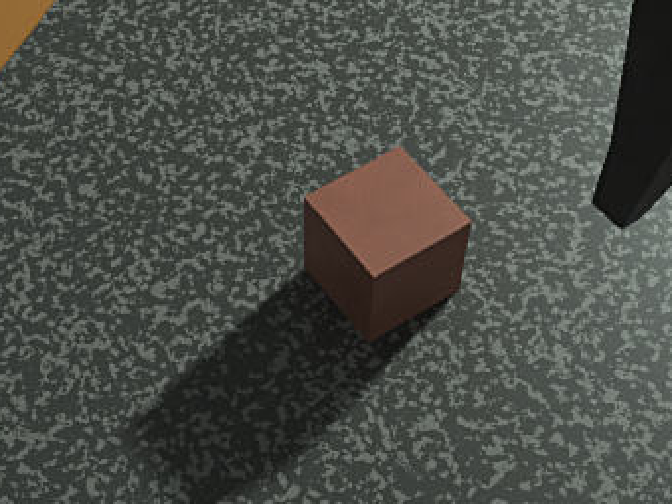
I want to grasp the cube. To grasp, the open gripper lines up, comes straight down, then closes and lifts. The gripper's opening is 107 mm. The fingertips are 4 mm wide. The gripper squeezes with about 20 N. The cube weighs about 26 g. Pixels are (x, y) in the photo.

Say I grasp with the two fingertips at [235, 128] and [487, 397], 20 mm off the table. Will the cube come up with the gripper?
Yes.
